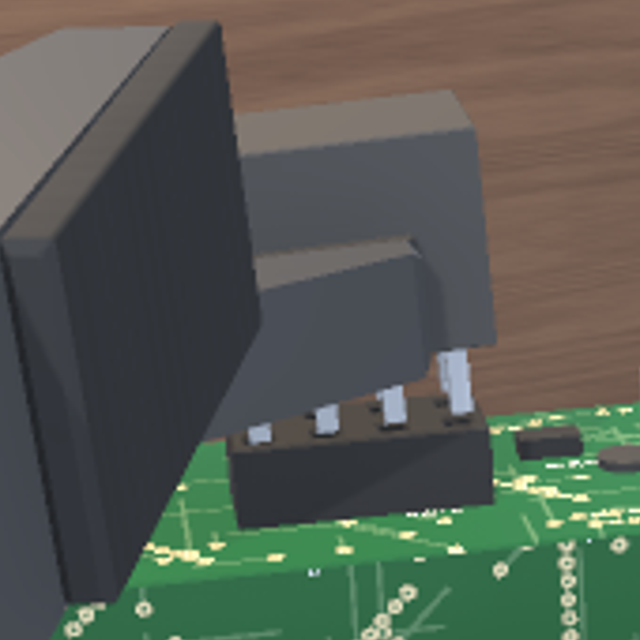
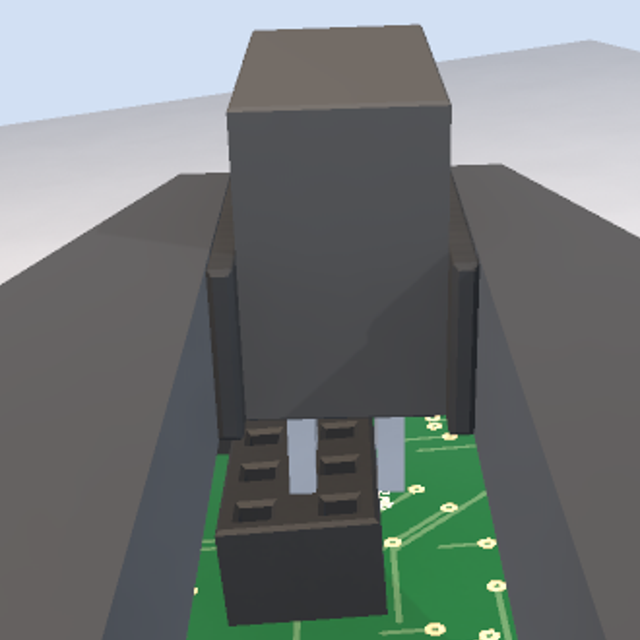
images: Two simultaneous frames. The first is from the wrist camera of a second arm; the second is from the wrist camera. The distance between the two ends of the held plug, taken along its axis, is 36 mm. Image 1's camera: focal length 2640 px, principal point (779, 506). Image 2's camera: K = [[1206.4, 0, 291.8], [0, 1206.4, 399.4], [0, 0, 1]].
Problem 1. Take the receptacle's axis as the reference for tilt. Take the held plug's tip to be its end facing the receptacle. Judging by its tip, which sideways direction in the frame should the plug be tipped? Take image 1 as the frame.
Left

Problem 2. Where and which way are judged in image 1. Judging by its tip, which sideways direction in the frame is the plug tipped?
Right

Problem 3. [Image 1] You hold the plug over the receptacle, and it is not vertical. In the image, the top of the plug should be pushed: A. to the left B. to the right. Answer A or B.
B

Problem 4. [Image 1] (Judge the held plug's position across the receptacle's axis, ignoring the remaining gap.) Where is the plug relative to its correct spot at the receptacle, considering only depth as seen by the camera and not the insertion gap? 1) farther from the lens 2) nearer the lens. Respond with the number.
2

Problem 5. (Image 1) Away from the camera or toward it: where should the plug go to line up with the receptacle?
Away from it

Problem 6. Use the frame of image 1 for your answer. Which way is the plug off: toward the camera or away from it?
Toward the camera, 4.8 mm.

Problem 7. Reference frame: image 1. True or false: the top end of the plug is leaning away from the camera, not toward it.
False

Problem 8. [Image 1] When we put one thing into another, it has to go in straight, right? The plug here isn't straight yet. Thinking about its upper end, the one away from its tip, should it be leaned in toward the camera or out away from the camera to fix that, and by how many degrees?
Out away from the camera, 4 degrees.
